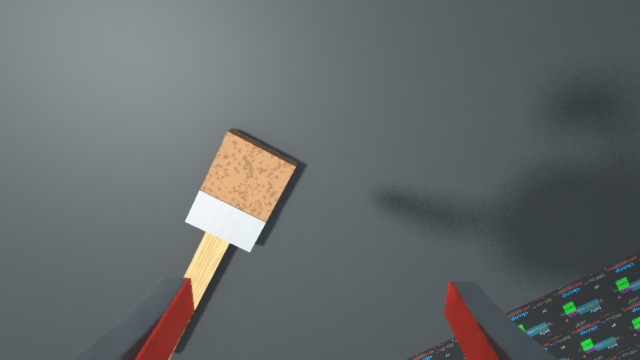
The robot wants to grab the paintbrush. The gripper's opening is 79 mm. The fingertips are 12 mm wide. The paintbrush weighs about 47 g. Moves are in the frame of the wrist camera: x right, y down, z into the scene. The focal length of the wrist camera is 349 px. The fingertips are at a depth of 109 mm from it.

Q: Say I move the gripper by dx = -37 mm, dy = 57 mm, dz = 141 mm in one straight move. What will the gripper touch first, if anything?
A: Nothing
